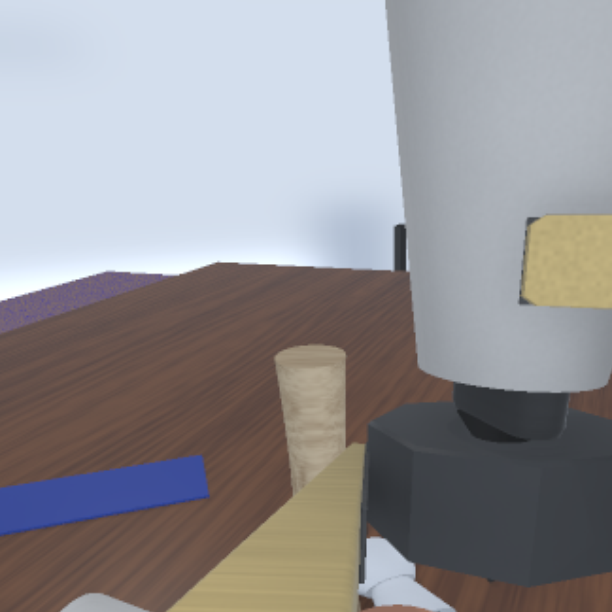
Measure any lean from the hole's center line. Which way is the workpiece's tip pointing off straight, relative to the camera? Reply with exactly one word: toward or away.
away

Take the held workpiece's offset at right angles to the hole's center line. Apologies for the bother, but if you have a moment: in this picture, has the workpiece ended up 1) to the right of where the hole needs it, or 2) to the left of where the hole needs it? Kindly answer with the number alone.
1

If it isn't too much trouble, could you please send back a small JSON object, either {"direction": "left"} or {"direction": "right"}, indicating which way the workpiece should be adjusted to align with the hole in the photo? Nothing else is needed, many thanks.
{"direction": "left"}

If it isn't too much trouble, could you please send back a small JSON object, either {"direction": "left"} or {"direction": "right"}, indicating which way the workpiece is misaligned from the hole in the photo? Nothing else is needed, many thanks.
{"direction": "right"}
